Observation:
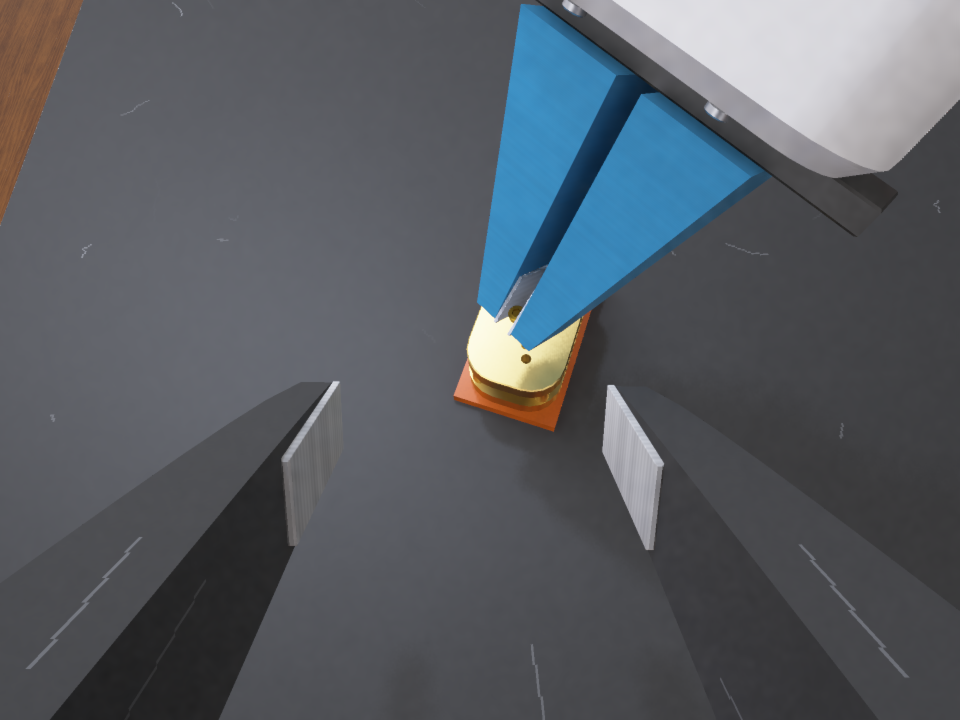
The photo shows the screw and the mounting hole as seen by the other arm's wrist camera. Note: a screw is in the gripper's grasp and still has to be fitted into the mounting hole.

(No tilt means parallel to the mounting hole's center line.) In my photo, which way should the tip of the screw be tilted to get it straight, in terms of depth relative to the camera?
Toward the camera
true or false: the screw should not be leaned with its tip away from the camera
true
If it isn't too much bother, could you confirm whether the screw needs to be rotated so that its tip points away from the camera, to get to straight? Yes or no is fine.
No
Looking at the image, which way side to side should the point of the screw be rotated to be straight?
Left
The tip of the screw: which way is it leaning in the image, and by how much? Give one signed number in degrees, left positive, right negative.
-8°
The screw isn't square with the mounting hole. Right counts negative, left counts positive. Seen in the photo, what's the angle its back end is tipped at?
8°
